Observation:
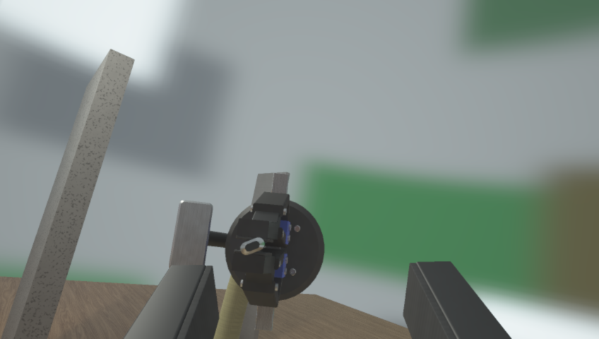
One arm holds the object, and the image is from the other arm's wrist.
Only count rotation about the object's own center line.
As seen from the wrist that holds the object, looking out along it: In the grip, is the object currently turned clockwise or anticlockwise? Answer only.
Clockwise

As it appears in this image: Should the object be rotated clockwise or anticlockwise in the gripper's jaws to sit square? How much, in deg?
27° clockwise

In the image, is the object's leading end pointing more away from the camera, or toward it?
Toward
